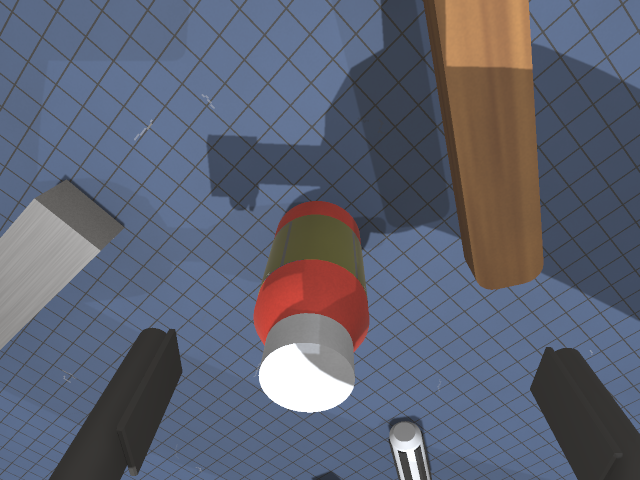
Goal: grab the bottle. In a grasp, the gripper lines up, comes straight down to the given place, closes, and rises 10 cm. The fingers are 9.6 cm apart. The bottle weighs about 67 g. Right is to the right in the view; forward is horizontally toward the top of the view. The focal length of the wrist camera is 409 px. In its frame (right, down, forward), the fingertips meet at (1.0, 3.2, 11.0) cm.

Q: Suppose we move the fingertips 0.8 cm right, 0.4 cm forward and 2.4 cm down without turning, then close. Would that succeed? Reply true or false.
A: false

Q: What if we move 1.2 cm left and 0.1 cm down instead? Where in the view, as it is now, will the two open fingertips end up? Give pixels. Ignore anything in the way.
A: (138, 347) and (492, 364)

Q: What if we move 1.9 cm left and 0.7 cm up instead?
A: (96, 366) and (470, 385)

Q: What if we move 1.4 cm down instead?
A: (195, 316) and (515, 331)

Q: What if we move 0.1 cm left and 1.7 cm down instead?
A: (194, 312) and (509, 327)

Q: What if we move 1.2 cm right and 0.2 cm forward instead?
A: (224, 347) and (586, 364)

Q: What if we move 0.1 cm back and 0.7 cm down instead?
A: (188, 335) and (525, 352)

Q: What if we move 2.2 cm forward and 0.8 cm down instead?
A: (176, 263) and (544, 280)
